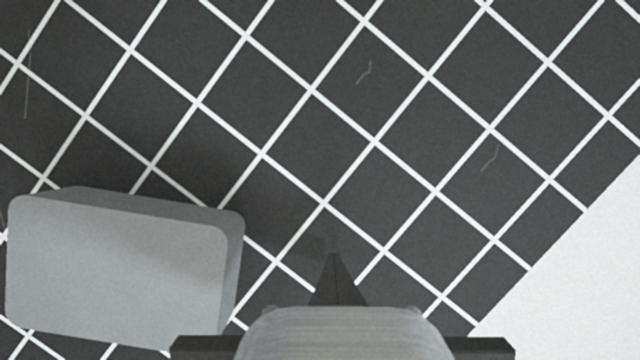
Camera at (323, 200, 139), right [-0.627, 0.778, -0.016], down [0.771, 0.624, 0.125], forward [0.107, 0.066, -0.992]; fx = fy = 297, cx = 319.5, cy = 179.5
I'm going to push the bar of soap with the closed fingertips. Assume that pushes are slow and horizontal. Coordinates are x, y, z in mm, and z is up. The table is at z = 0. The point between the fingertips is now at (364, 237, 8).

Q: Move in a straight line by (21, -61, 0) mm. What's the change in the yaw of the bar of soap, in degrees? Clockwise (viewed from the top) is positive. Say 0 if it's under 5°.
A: -15
